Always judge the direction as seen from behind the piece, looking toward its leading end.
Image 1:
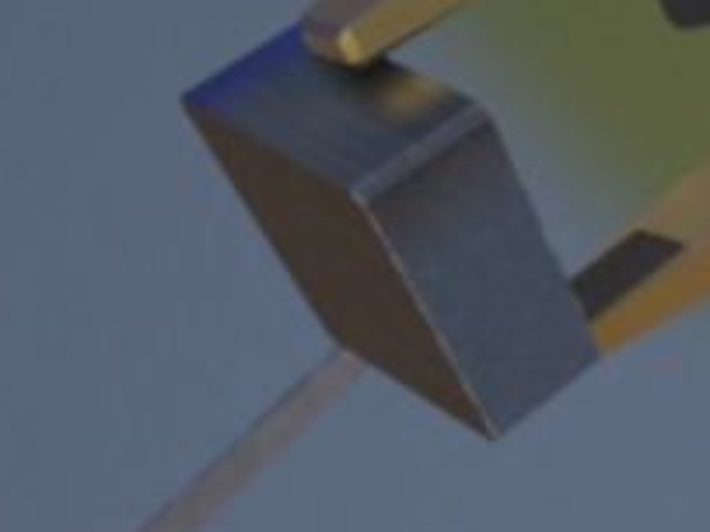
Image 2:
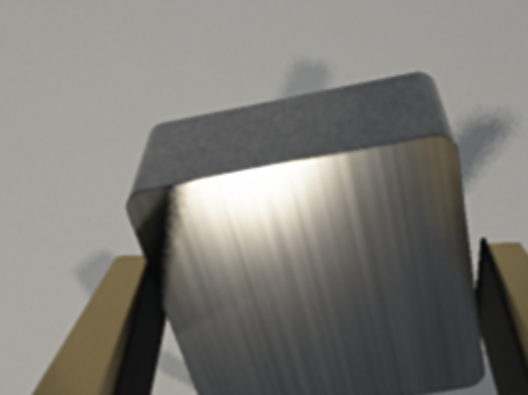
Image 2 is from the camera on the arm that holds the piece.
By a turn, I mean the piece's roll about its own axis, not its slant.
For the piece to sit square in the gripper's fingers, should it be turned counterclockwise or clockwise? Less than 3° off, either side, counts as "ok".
Clockwise

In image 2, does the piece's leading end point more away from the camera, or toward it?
Away

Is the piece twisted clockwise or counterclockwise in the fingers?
Counterclockwise
